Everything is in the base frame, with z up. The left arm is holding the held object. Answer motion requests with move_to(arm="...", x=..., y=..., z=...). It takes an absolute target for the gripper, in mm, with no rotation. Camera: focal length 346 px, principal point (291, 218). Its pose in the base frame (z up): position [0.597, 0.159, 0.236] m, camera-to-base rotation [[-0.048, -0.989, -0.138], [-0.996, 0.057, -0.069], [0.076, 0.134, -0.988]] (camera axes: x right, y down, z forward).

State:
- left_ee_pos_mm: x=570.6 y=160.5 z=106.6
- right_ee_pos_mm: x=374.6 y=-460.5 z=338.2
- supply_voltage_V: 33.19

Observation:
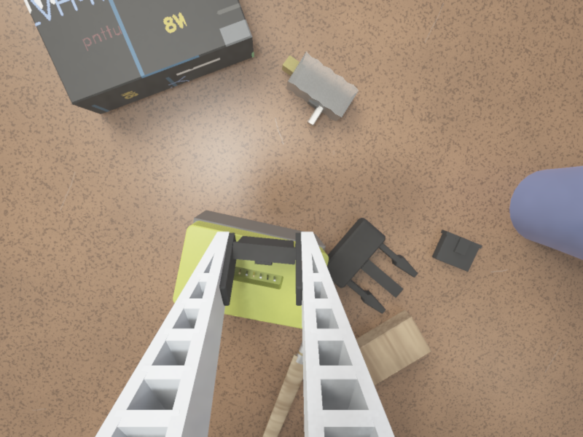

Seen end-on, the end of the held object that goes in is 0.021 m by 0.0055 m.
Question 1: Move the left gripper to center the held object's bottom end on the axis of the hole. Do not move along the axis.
move_to(arm="left", x=556.2, y=165.6, z=106.6)
